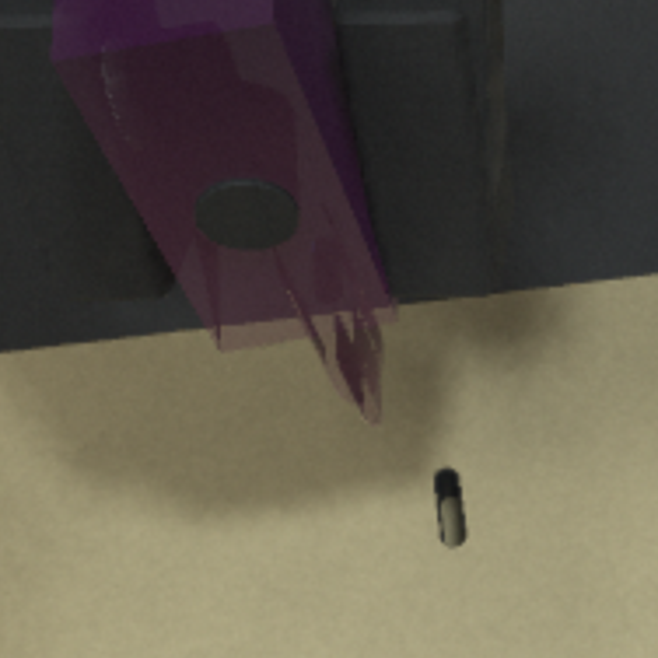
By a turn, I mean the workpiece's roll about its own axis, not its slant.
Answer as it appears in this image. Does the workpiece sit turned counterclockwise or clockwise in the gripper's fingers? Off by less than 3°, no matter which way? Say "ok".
counterclockwise
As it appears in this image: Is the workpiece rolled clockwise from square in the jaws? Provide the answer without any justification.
no
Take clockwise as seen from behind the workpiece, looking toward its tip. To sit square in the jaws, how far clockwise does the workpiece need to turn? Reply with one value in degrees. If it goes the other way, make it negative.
9
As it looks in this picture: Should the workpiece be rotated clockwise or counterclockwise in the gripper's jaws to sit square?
clockwise
